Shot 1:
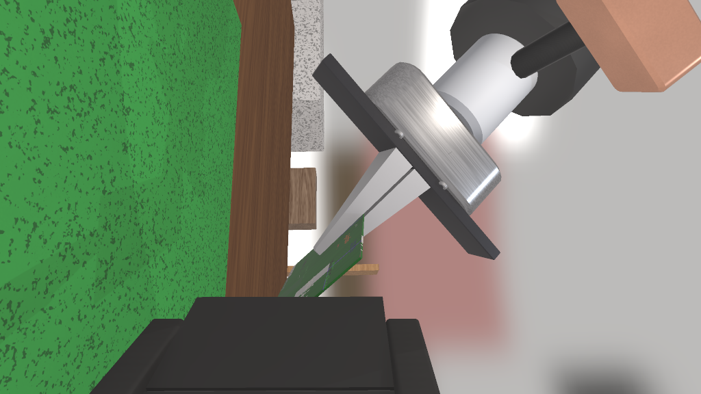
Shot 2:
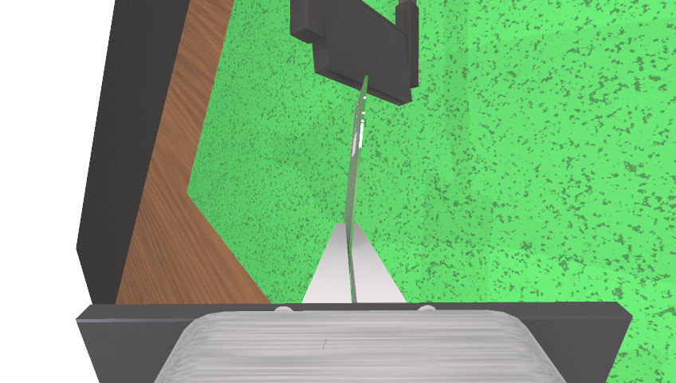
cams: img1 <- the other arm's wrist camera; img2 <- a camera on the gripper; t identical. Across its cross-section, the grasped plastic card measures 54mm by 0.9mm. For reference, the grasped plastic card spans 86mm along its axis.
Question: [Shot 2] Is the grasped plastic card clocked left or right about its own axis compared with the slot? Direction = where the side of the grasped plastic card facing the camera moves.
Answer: Right
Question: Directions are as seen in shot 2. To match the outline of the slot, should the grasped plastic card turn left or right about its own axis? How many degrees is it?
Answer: Left, 43°
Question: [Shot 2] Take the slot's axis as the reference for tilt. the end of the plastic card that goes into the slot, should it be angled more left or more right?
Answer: left
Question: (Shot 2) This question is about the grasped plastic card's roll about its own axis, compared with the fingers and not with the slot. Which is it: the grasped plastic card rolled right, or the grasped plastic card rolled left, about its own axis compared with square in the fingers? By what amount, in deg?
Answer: Right, 1°
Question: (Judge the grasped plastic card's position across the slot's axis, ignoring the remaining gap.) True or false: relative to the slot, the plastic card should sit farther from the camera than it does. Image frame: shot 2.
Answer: True
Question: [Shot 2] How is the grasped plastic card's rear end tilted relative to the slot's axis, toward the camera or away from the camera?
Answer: Away
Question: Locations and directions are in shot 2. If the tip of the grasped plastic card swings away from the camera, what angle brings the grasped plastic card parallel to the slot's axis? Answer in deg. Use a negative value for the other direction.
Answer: 5
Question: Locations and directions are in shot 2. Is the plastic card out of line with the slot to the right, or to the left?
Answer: left
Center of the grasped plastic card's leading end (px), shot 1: [303, 308]
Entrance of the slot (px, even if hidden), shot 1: [290, 306]
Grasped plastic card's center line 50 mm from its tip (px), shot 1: [320, 258]
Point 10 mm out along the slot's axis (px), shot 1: [294, 287]
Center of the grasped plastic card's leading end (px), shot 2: [359, 97]
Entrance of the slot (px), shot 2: [370, 89]
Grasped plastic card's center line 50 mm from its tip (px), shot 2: [348, 212]
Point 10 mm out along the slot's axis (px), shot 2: [372, 111]
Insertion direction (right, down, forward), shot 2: [-0.10, -0.99, 0.10]
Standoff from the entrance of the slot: 0.3 cm
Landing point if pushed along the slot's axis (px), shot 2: [359, 90]
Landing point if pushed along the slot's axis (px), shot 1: [302, 314]
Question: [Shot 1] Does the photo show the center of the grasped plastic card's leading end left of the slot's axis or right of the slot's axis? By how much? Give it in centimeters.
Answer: Right, 0.4 cm
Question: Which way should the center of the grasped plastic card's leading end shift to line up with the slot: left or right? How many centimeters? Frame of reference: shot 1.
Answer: Left, 0.4 cm
